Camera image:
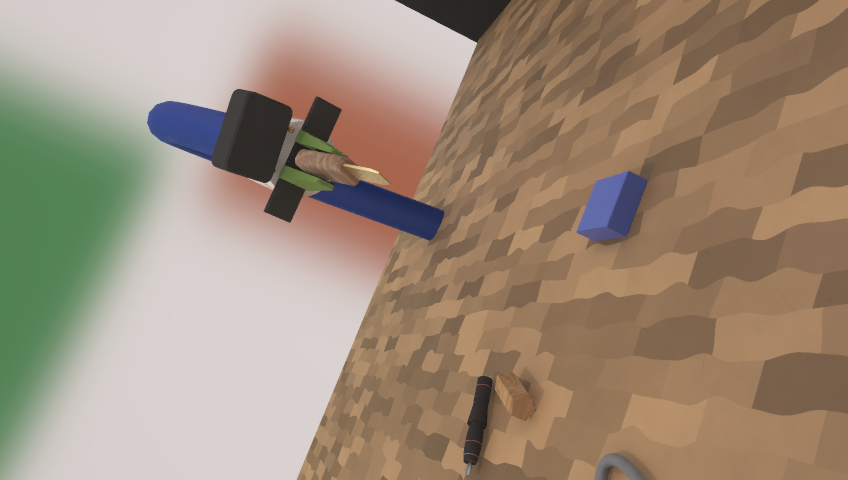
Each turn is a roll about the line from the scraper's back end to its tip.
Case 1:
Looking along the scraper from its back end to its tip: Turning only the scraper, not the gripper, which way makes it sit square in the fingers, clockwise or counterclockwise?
clockwise
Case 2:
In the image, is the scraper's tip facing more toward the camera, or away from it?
toward
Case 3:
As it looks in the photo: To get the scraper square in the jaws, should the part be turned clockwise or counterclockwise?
counterclockwise
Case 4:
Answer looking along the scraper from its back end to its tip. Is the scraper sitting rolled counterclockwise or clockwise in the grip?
counterclockwise
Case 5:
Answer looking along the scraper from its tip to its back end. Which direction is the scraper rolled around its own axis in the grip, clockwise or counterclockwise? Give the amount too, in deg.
clockwise, 12°
